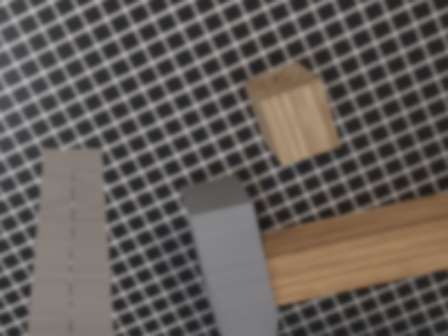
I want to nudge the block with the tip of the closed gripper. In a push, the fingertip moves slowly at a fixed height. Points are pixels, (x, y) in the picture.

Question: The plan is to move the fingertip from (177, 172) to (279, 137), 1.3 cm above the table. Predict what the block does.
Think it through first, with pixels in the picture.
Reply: In the picture, it goes mostly right.
The center of mass is at (290, 112).
The push's line passes below the center of mass.
Pushing right, below the center of mass, turns it counterclockwise.
Answer: It slides, and turns counterclockwise by about 25° (seen from above).
